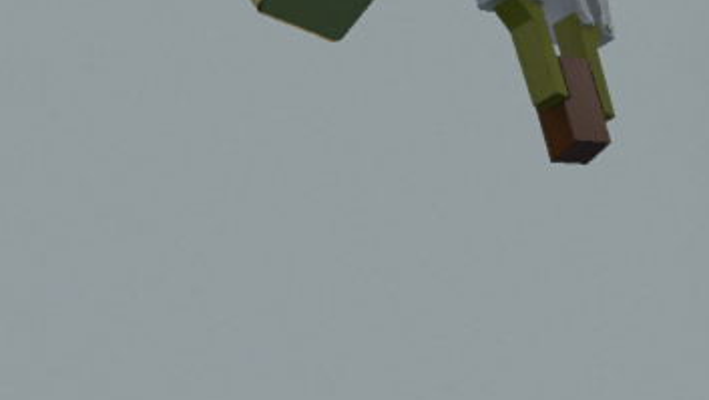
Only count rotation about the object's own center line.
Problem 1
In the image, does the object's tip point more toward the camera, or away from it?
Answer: Toward
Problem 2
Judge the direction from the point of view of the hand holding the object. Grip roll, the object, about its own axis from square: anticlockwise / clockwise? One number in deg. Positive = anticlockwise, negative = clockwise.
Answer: -20
